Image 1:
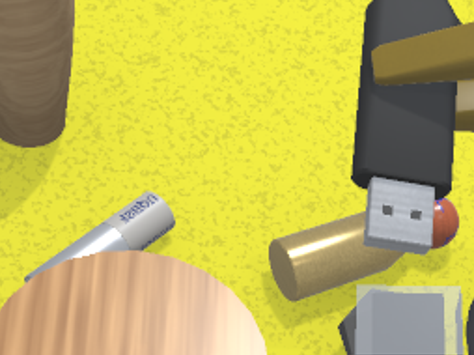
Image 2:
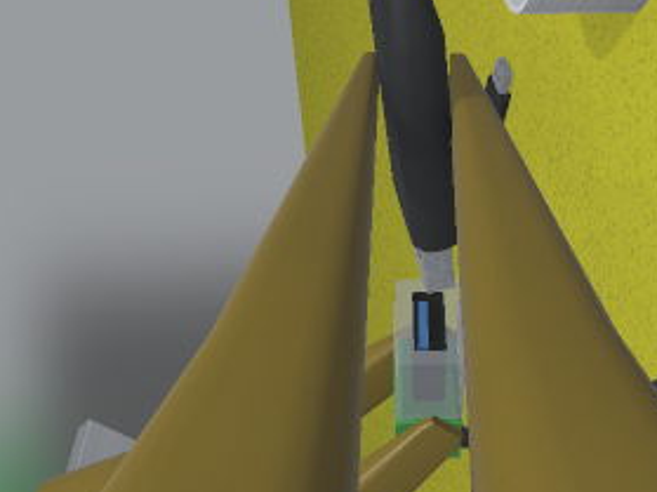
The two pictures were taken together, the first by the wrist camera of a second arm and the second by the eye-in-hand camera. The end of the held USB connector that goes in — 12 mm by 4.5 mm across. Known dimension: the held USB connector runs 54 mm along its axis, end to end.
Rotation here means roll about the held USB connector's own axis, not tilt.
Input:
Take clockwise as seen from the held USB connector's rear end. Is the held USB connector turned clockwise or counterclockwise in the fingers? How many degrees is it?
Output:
12.6 degrees counterclockwise
